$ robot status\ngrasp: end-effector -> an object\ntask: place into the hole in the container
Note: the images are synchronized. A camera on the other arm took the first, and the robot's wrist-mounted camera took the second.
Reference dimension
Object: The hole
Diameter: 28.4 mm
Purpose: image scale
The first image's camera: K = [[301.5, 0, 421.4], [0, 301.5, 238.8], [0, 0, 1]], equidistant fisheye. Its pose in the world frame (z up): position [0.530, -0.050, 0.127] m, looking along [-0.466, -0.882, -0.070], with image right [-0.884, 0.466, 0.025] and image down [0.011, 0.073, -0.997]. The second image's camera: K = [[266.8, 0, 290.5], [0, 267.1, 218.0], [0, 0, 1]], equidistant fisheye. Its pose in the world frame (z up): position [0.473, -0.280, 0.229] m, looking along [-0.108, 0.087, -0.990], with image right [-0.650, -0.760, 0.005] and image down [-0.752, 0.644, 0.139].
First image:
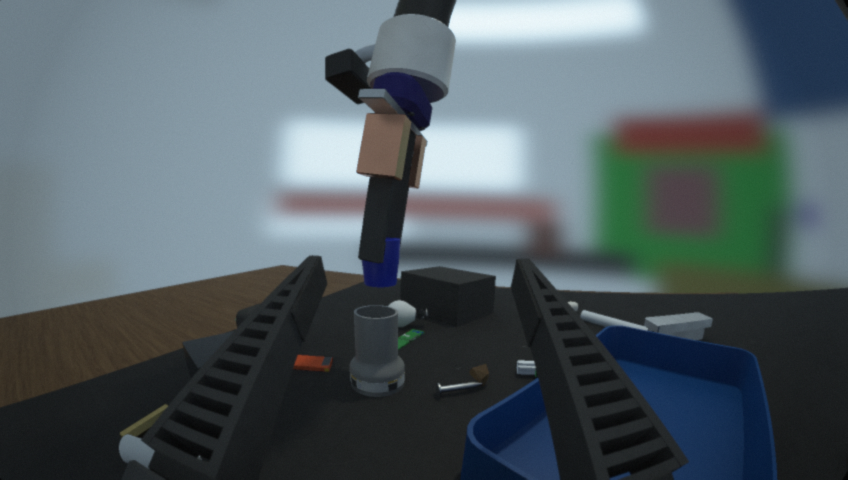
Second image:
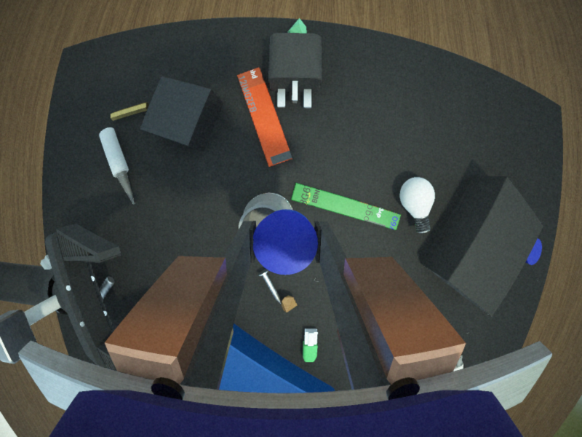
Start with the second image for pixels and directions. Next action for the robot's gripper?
Shift the object 15.9 mm left and 2.4 mm toward the bottom of the picture. Then push it straight in.

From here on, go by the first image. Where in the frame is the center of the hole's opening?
(376, 311)

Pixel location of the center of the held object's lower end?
(380, 283)

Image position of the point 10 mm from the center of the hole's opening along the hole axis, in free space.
(375, 298)

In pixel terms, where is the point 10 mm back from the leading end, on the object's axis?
(380, 270)

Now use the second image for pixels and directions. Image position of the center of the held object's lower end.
(287, 230)

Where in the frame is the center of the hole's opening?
(262, 229)

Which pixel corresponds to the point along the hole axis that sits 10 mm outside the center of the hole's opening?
(261, 232)

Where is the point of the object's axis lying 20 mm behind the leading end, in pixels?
(286, 237)

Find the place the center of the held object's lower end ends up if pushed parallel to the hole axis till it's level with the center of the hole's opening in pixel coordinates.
(287, 225)

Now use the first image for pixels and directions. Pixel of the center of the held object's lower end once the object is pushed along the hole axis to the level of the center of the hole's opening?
(380, 305)
